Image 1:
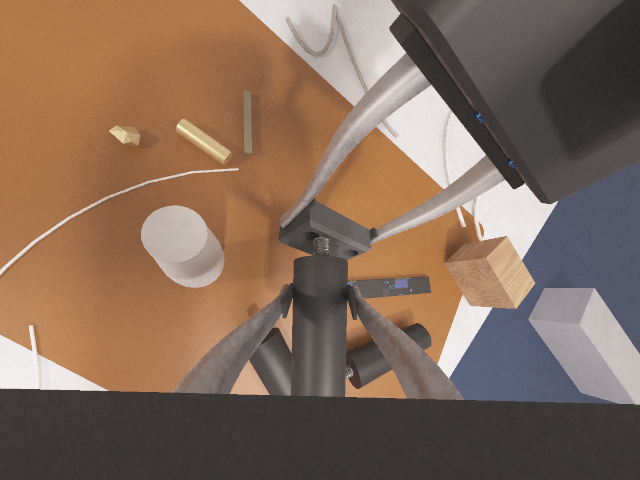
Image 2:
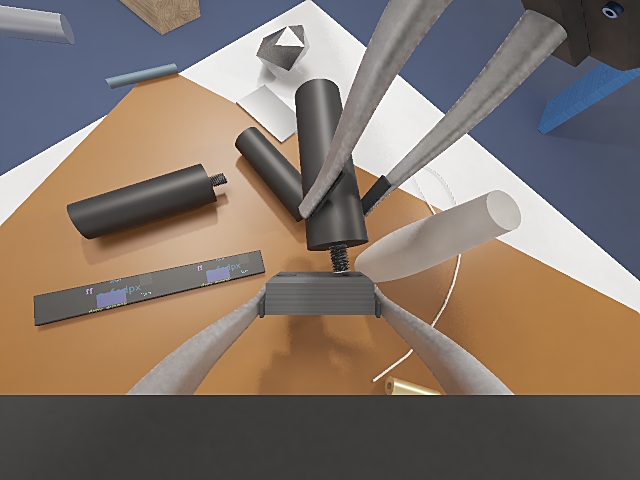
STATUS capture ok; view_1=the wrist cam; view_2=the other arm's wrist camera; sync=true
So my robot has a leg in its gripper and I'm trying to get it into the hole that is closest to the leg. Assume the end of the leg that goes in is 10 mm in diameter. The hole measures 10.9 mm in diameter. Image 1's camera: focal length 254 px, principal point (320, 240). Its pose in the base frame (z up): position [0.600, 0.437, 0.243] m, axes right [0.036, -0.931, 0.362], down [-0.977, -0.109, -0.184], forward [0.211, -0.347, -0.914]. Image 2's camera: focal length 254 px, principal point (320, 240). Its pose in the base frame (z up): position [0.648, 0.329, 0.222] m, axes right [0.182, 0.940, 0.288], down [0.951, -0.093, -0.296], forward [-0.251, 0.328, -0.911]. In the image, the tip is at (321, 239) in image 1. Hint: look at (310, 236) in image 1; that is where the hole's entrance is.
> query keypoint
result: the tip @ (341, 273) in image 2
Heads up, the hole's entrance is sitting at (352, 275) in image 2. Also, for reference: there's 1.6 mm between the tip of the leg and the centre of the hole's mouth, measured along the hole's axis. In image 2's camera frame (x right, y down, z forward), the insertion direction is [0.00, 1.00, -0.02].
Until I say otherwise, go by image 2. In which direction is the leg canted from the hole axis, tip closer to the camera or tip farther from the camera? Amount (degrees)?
8° closer

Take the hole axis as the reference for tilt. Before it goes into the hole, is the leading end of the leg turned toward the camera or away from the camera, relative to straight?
toward

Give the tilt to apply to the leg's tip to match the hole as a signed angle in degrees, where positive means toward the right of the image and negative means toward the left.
-8°

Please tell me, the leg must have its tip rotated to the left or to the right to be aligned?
To the left.

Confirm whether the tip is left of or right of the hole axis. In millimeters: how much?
5 mm left

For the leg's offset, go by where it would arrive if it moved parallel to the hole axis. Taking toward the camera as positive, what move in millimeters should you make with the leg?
-4 mm

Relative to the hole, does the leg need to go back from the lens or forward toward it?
Back from the lens, 4 mm.
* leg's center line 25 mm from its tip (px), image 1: (320, 280)
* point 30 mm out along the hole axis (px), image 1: (308, 282)
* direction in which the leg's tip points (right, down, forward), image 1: [0.02, -0.95, 0.32]
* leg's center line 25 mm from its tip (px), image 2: (335, 226)
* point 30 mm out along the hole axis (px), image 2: (351, 219)
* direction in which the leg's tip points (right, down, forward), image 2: [0.12, 0.98, -0.16]
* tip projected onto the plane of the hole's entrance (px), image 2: (341, 276)
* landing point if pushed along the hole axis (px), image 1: (321, 237)
